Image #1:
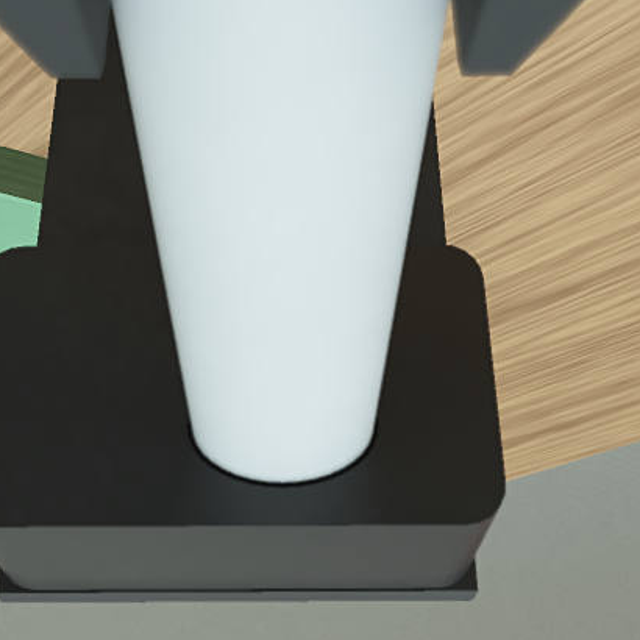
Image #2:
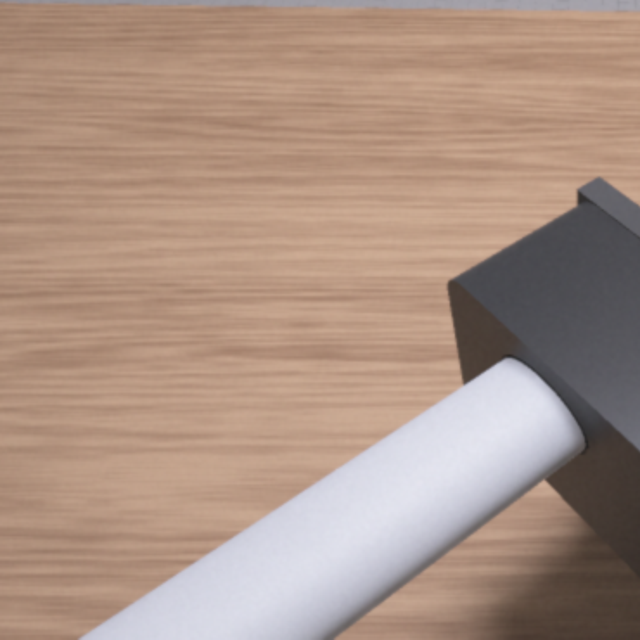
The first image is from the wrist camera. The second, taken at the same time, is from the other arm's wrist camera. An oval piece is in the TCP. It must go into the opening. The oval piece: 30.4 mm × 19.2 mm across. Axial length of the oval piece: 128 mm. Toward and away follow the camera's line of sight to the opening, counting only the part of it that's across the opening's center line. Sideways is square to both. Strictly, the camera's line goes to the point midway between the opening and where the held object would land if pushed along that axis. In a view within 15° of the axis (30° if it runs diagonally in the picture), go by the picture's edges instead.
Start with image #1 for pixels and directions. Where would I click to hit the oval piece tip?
[282, 426]

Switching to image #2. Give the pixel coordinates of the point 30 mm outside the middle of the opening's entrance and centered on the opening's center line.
[435, 479]

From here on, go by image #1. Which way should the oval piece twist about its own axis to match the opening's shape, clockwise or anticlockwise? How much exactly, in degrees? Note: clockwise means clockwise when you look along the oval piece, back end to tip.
0.0 degrees

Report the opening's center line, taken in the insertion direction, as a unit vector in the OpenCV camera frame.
[0.00, 0.54, 0.84]

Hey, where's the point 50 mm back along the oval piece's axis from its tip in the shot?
[282, 292]

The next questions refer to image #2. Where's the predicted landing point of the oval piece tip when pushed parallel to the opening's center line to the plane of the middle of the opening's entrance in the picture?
[543, 403]

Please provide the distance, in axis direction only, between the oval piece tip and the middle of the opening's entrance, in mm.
0.2 mm

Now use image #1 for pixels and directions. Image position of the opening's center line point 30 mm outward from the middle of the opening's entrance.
[282, 353]

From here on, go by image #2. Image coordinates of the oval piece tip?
[542, 403]

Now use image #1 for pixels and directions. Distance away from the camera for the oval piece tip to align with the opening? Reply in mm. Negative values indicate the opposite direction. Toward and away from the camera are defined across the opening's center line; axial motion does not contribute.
+0.1

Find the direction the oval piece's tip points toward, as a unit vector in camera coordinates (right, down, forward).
[0.00, 0.54, 0.84]

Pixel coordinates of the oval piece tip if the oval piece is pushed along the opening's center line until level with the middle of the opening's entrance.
[282, 426]

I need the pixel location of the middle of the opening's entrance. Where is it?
[282, 425]

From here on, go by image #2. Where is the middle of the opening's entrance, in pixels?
[543, 403]

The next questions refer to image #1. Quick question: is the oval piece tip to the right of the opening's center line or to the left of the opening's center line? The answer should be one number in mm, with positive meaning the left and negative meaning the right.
0.0

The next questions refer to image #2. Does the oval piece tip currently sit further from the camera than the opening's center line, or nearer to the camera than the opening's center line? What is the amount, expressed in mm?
nearer, 0.1 mm
